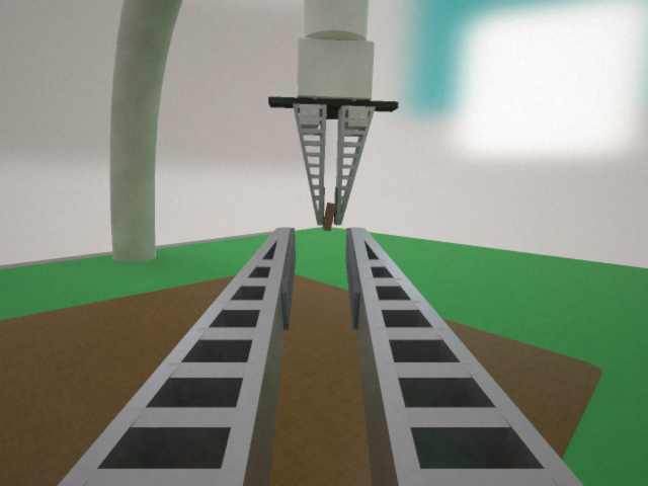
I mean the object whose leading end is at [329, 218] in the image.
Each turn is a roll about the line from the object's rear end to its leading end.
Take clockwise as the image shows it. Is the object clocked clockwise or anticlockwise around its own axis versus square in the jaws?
clockwise
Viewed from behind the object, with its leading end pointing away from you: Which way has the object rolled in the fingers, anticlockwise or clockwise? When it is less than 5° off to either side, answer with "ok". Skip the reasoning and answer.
anticlockwise
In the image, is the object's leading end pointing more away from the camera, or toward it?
toward
